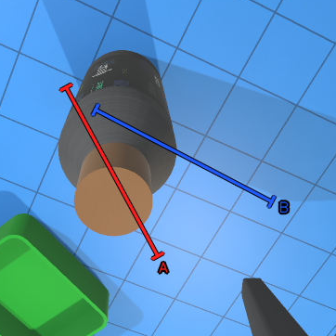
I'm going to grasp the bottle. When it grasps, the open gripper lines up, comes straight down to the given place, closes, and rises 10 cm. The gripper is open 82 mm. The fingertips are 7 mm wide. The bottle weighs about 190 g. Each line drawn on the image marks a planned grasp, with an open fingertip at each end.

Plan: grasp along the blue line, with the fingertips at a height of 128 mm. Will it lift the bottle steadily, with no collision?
No.
